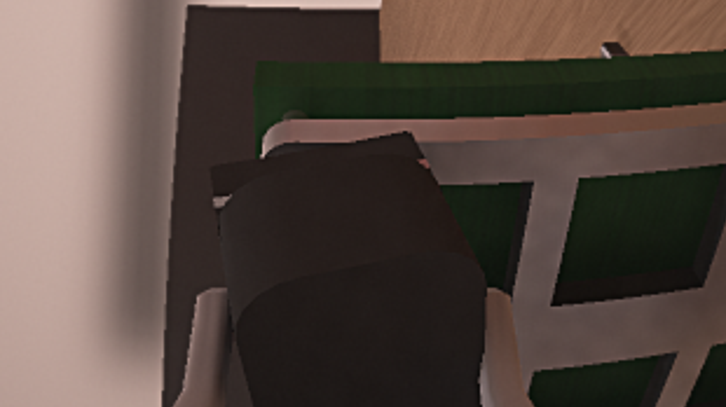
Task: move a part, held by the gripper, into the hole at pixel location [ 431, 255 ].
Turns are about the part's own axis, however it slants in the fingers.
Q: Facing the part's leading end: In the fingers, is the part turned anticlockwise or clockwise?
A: Clockwise
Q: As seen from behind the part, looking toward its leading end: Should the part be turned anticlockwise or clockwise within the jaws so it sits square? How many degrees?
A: 4 deg clockwise
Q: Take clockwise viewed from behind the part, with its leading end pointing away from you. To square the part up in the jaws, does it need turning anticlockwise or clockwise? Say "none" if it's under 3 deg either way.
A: Clockwise
